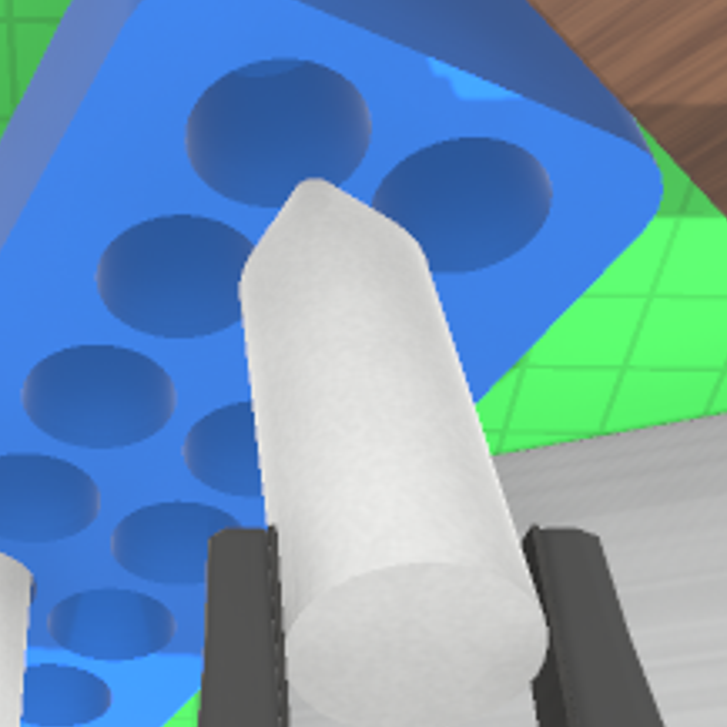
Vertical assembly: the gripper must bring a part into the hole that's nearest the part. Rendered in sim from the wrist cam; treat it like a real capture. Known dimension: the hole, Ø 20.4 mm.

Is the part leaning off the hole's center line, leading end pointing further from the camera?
yes
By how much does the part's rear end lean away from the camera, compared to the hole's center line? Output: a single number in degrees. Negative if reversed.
-6
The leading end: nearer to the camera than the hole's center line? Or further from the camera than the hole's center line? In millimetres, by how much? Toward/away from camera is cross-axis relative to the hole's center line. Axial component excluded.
4.6 mm further
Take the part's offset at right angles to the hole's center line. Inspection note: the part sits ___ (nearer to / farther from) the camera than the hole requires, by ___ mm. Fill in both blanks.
Farther from, 4.6 mm
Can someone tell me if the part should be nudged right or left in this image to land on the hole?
It should be nudged left.
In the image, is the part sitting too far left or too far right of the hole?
Right
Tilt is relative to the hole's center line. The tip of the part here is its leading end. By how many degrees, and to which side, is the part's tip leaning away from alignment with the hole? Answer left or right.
2 degrees, left
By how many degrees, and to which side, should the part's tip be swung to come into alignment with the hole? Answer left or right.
2 degrees, right
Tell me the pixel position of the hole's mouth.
(277, 136)
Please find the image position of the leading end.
(313, 196)
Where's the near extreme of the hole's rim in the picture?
(265, 60)
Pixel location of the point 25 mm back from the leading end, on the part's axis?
(345, 342)
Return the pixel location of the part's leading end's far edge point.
(316, 213)
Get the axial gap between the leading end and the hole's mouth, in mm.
5.5
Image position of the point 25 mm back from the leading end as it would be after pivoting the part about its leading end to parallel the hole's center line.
(340, 364)
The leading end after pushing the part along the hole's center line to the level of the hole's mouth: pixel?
(308, 165)
